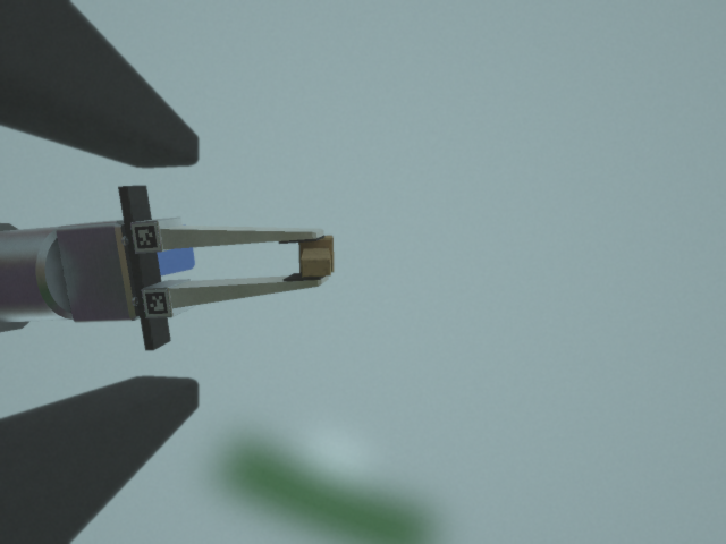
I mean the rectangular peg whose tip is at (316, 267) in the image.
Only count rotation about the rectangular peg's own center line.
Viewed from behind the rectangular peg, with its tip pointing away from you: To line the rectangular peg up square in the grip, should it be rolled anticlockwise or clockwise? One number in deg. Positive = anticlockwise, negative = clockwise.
-5
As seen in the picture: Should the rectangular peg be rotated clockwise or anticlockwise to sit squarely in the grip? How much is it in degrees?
5° anticlockwise
